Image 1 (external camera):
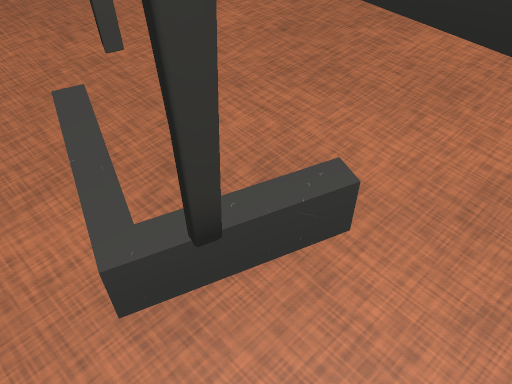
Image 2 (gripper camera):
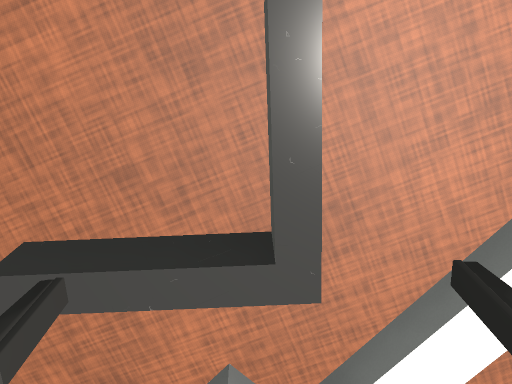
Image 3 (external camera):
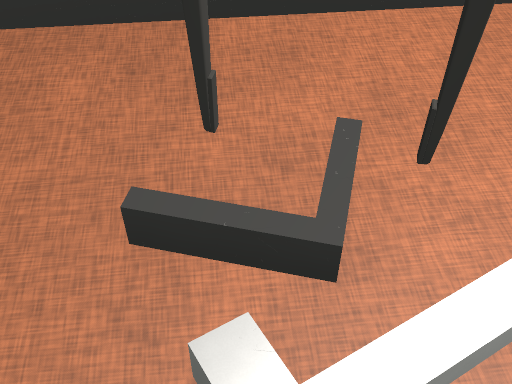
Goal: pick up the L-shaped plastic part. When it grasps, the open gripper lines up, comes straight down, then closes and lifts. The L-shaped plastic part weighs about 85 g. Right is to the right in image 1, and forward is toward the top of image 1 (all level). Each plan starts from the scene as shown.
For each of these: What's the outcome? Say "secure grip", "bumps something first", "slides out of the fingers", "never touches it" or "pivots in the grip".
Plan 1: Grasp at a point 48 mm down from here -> secure grip
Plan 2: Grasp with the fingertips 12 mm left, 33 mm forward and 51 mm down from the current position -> bumps something first
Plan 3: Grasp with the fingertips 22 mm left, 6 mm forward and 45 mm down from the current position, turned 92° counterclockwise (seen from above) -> secure grip
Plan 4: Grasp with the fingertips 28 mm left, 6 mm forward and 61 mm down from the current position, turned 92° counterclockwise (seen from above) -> bumps something first
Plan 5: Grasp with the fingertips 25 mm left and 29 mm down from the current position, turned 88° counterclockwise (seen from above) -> never touches it
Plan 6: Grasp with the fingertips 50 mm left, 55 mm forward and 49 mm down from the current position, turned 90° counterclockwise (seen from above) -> secure grip
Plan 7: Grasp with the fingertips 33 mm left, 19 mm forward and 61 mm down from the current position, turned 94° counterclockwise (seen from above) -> secure grip
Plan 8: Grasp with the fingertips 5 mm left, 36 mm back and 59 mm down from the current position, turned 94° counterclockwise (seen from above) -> never touches it
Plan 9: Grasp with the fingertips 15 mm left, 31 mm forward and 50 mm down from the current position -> bumps something first
